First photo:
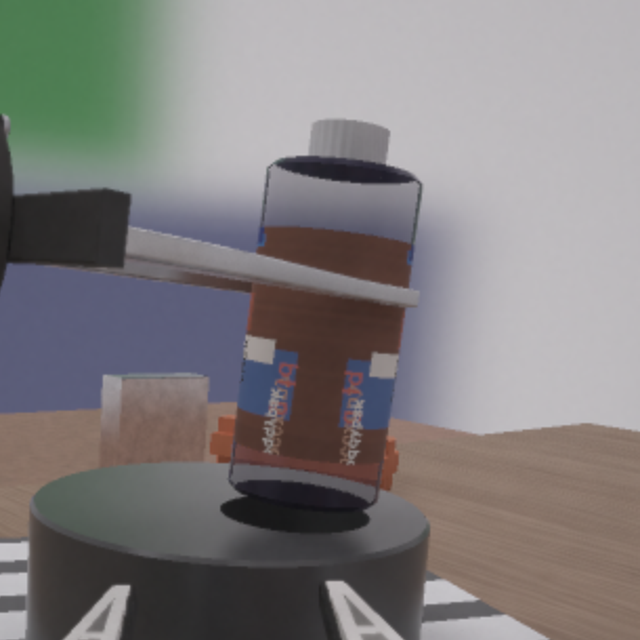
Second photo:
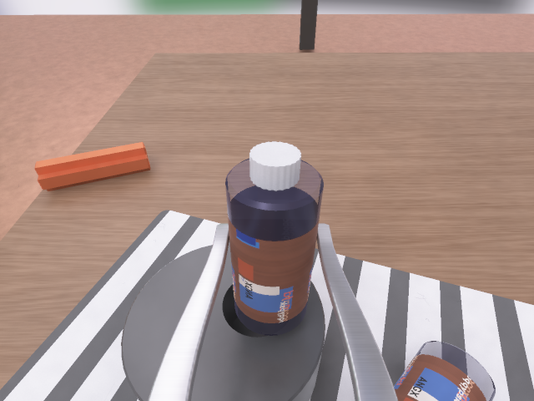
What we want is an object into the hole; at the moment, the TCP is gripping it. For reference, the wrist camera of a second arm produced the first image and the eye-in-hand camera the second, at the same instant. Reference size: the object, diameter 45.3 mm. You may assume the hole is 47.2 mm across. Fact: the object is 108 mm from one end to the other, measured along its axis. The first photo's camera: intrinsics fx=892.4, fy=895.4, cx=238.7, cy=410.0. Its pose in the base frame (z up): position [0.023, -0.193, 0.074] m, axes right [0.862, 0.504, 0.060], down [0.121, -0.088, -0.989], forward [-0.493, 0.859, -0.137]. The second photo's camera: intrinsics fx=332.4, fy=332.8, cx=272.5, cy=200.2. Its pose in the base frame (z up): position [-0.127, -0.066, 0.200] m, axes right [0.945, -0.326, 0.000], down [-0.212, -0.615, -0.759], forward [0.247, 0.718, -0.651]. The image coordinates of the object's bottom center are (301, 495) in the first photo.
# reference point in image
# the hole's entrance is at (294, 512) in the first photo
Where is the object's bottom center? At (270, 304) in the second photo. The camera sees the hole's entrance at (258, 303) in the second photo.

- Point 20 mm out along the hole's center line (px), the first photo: (299, 449)
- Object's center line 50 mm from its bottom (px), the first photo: (324, 329)
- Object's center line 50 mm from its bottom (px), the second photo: (272, 247)
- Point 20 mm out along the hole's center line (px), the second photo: (257, 285)
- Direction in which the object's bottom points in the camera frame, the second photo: [-0.02, 0.80, 0.60]
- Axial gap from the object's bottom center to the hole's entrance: 8.1 mm
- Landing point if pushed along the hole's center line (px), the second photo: (270, 311)
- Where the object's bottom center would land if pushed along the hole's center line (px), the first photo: (299, 521)

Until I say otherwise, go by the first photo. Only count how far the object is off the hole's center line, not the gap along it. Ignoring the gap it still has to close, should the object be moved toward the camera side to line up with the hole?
No

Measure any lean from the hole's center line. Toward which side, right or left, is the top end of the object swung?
right

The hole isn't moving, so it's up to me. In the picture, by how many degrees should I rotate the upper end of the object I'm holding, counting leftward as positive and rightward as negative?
4°

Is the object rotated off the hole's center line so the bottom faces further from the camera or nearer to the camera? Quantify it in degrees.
Nearer, 2°

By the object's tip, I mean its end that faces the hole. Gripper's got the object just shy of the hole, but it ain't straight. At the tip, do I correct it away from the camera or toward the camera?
Away

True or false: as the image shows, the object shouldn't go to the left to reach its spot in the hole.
False

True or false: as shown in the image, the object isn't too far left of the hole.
True
